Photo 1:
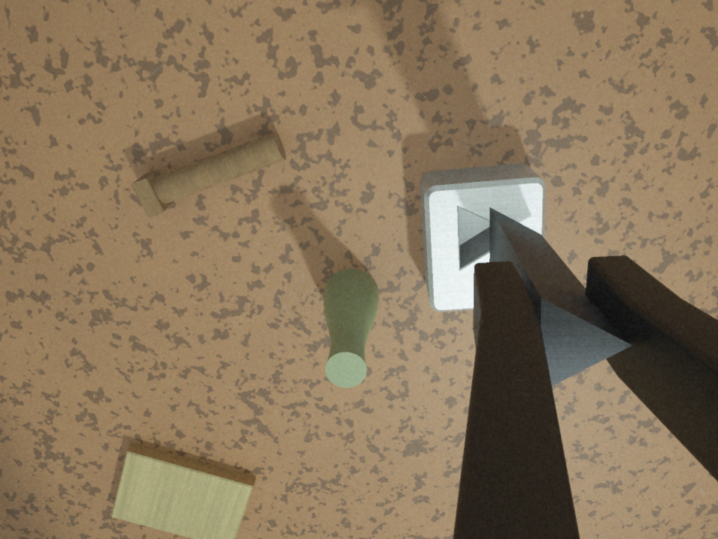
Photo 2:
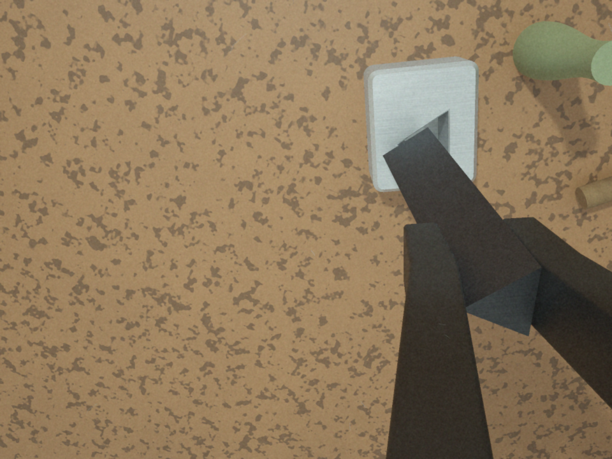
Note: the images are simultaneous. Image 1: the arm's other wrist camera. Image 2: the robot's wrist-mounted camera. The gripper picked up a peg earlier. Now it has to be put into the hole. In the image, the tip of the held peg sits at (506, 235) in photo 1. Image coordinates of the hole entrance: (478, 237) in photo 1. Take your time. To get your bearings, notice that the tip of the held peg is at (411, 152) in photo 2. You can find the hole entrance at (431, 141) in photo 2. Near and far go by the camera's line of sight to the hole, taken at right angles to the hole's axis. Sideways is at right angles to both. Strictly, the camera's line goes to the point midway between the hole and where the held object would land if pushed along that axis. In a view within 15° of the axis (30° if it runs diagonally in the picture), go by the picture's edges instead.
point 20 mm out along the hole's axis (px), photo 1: (488, 259)
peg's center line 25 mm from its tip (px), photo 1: (517, 253)
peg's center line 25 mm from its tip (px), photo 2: (429, 179)
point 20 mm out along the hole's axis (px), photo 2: (442, 154)
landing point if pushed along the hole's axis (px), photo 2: (409, 149)
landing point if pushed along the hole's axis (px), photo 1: (503, 229)
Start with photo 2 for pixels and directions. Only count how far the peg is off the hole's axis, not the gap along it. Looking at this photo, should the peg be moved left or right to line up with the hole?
It should be moved right.
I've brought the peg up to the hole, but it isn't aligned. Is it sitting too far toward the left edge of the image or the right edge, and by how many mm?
The left edge, 8 mm
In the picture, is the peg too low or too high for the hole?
It's too low in the picture.
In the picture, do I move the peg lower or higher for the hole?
Move it higher in the picture.
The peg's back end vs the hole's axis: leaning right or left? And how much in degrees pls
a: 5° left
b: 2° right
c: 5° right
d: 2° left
c
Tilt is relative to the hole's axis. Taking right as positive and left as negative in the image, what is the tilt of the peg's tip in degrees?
-5°
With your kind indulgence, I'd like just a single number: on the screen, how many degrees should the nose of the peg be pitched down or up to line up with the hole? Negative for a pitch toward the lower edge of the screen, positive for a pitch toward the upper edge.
-7°
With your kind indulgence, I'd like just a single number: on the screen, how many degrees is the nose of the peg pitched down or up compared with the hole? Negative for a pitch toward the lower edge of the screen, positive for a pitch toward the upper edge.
+7°
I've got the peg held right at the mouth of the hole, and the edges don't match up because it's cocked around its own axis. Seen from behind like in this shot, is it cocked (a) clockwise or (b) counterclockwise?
a
